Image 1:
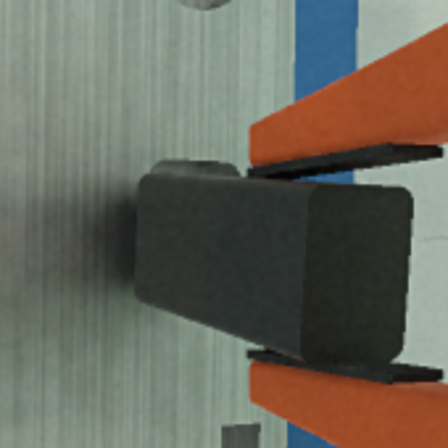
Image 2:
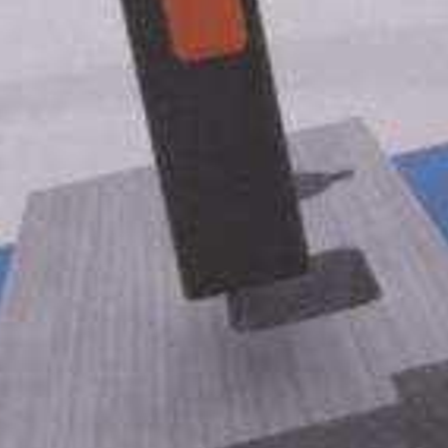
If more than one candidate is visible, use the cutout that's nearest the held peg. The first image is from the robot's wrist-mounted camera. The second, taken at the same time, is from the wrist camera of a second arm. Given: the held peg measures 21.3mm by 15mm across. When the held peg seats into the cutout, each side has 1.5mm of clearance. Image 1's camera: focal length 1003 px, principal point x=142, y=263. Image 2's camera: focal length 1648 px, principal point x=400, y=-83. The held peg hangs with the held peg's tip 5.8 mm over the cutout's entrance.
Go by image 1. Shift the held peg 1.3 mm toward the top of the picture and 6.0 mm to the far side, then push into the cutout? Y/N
No. Tilt the held peg's tail end 4° toward the top of the picture, pivoting on its tip. Then make that move, and slide it straight in.
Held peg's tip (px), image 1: x=178, y=238
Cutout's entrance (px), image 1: x=195, y=231
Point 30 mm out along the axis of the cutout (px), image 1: x=287, y=233
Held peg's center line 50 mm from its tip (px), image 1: x=357, y=274
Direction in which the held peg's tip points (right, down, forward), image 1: [-0.39, -0.11, 0.91]
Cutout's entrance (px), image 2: x=300, y=287
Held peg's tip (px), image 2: x=242, y=256
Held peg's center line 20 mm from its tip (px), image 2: x=209, y=97
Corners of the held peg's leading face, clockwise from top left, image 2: x=177, y=240, x=294, y=213, x=314, y=273, x=184, y=304
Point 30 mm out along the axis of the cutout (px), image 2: x=250, y=48
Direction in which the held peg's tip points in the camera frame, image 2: [0.18, 0.97, 0.17]
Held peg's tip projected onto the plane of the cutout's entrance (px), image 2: x=252, y=302
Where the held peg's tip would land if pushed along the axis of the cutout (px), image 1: x=163, y=238
